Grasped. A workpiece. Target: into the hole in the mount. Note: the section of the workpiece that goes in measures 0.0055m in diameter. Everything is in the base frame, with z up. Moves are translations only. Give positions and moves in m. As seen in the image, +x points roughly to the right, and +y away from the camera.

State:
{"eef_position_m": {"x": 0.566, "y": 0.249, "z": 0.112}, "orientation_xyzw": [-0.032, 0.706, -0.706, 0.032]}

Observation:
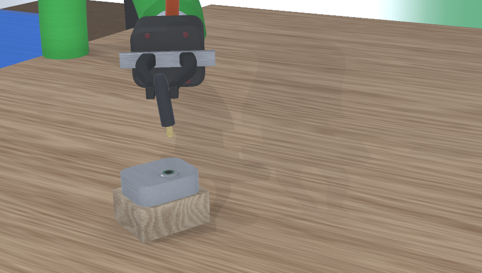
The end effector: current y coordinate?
0.249 m
